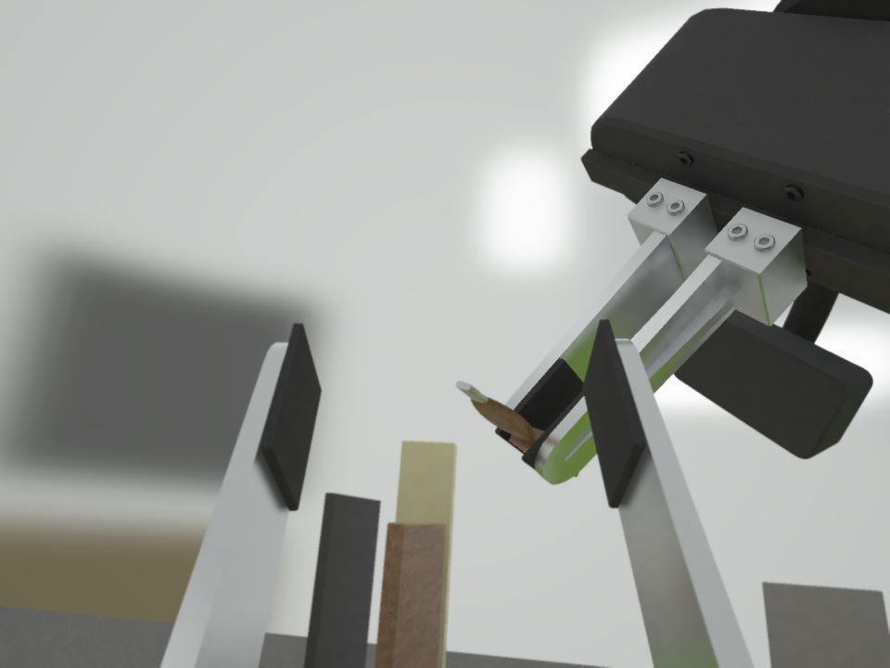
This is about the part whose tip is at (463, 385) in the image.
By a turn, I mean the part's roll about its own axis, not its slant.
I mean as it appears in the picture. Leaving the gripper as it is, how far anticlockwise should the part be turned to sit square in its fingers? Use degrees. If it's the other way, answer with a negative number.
-22

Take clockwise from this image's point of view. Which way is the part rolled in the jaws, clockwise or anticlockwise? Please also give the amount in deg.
Anticlockwise, 22°

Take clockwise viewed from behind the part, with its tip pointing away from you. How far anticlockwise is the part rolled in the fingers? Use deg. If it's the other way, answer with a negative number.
-22

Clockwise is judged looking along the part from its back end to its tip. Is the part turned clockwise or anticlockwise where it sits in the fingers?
Clockwise
